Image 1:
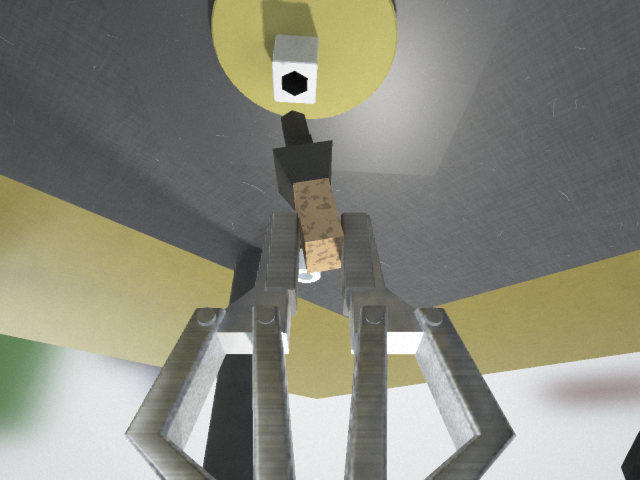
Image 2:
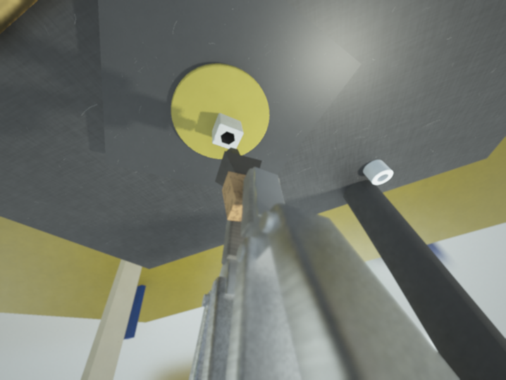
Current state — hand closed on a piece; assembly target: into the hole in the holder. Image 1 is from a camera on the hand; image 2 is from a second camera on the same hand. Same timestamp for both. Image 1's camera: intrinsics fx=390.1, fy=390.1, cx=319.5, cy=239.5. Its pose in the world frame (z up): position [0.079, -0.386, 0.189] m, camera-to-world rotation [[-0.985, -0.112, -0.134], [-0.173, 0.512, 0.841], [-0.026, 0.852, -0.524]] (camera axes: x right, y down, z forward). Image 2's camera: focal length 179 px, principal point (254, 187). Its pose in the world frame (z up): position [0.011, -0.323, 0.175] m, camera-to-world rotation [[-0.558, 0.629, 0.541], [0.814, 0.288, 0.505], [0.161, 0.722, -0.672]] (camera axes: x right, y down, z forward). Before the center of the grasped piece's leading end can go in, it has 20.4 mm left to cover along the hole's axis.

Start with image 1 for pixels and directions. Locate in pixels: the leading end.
(292, 120)
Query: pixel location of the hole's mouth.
(294, 83)
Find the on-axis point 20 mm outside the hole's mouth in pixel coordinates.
(291, 116)
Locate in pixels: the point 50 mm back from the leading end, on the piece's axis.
(316, 223)
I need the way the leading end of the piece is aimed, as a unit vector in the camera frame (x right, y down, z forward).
[-0.19, -0.84, 0.51]
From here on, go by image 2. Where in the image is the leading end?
(232, 153)
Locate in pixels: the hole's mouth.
(227, 138)
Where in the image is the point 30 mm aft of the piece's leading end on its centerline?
(239, 174)
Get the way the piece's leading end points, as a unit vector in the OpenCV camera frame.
[-0.25, -0.56, 0.79]
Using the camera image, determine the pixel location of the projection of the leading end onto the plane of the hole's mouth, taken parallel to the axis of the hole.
(230, 138)
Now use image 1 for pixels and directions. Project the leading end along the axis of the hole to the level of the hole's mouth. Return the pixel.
(295, 87)
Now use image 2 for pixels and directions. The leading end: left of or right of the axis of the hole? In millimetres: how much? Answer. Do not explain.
right, 1.7 mm
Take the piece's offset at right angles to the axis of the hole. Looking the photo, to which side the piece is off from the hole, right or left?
Right
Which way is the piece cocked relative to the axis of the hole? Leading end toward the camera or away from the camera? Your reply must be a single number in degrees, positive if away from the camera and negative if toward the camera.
+11
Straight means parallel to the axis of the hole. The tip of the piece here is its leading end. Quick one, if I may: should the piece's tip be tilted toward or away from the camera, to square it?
Toward
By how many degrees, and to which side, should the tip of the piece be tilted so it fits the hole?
5° to the right
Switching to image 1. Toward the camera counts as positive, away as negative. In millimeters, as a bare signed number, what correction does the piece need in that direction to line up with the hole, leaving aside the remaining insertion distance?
1.6
